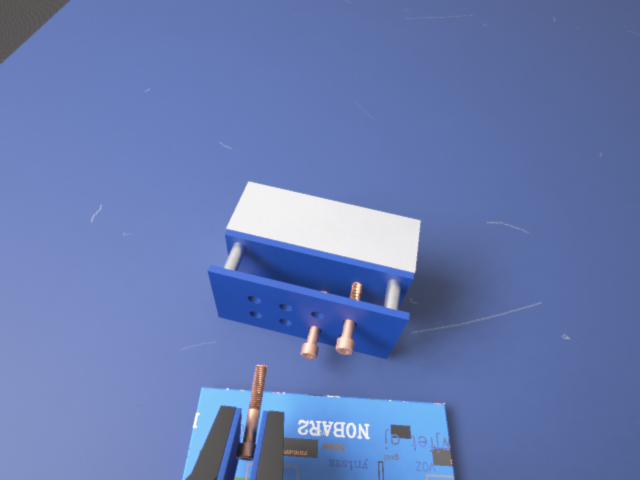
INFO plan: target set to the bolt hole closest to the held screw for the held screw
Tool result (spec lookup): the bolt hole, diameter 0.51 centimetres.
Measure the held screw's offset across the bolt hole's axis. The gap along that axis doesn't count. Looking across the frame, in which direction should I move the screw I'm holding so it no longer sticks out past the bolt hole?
To the right.
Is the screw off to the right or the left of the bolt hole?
It's off to the left.
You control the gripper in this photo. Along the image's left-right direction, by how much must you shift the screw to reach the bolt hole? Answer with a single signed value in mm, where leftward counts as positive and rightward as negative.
-2 mm
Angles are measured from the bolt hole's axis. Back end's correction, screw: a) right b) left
b
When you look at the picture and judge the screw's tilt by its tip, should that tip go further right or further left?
The tip should go further right.
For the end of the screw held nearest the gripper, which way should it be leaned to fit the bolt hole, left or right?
left
